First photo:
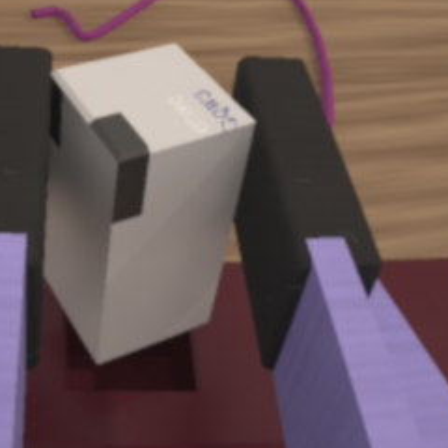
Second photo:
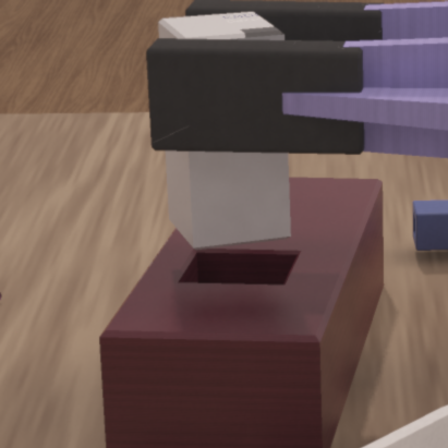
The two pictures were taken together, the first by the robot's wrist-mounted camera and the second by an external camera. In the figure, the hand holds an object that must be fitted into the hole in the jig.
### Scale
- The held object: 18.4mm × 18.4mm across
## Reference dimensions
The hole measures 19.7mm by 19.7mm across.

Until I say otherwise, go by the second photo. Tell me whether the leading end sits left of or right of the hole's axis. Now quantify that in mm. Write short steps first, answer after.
Leading end at (229, 231), hole at (238, 266)
Gap along the axis ≈ 7.3 mm
Pushed straight in, it lands at (230, 268)
Its miss has a component of 7.6 px left
Scale that way ≈ 5.35 px/mm
Offset = 7.6 / 5.35 = 1.4 mm
Final answer: left, 1.4 mm
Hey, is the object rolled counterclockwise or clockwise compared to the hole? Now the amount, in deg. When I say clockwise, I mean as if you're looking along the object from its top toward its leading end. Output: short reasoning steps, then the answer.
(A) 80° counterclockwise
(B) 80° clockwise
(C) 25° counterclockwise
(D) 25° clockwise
Across its leading end, its midline runs from (184, 236) to (273, 225)
Matched to the hole, that would run from (184, 230) to (274, 232)
So it's rolled about 25° counterclockwise
Final answer: C
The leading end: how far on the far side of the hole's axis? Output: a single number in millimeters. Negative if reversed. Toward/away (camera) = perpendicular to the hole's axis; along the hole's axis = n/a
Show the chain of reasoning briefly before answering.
The second photo: leading end at (229, 231), hole at (238, 266)
The first photo: leading end at (124, 301), hole at (129, 336)
Let g be the gap along the axis, d the offset away from the second photo's camera, and s the offset to the right in the second photo
s ≈ -1.4 mm
In the second photo it looks 6.6 mm out along the axis: 0.95 g + 0.31 d = 6.6
In the first photo it looks -1.7 mm across the axis (right is positive): 0.93 d + 0.36 s = -1.7
Solving: g = 7.4 mm, d = -1.3 mm
Final answer: -1.3
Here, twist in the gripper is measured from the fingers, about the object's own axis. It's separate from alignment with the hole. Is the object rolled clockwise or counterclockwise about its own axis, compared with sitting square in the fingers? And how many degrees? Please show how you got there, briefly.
Across its leading end, its midline runs from (184, 236) to (273, 225)
Square in the fingers, that would run from (184, 230) to (274, 232)
So it's rolled about 25° counterclockwise
Final answer: counterclockwise, 25°
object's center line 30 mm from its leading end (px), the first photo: (143, 151)
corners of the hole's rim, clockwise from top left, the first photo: (67, 287), (185, 290), (197, 388), (66, 386)
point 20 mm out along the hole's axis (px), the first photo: (144, 251)
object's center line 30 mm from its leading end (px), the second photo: (222, 74)
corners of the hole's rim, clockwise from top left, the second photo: (196, 249), (297, 251), (281, 283), (176, 281)
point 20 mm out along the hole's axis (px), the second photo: (234, 163)
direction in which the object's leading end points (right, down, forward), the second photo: [-0.01, 0.94, 0.34]
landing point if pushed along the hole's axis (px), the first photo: (119, 330)
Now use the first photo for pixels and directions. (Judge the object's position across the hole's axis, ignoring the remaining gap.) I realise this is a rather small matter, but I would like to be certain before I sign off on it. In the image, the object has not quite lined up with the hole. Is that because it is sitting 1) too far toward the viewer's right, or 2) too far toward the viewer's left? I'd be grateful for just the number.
2
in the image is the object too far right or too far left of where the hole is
too far left
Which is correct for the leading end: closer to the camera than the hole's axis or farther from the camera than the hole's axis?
farther
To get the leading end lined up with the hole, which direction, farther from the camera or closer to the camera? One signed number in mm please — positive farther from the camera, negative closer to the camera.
-0.9
